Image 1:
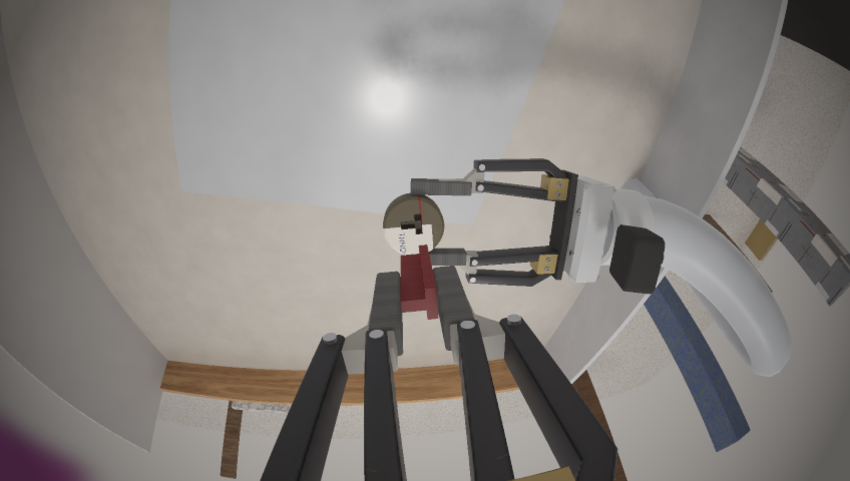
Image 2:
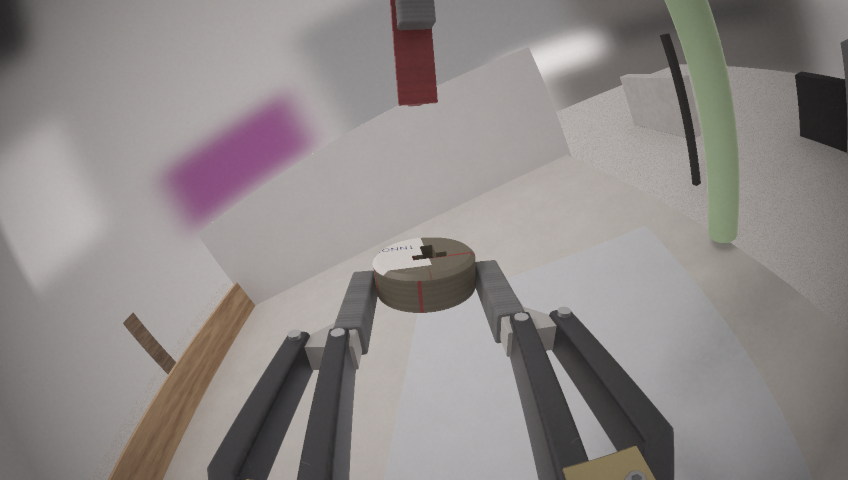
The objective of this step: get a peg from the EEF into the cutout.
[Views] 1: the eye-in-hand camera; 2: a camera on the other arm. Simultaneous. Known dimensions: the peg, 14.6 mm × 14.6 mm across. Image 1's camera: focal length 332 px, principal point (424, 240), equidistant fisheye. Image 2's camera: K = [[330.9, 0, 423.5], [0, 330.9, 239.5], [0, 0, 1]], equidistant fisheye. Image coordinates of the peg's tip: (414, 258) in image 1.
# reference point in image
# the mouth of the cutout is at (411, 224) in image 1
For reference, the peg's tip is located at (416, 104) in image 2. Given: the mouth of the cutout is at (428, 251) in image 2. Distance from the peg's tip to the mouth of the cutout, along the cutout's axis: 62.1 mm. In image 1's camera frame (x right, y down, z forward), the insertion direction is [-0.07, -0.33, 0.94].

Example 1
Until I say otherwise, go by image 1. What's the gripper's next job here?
It's lined up and straight, so guide it straight in.
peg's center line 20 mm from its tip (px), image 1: (416, 274)
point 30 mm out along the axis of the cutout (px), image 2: (422, 183)
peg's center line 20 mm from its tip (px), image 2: (412, 56)
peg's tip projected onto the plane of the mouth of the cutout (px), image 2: (428, 251)
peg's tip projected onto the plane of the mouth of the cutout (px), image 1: (411, 224)
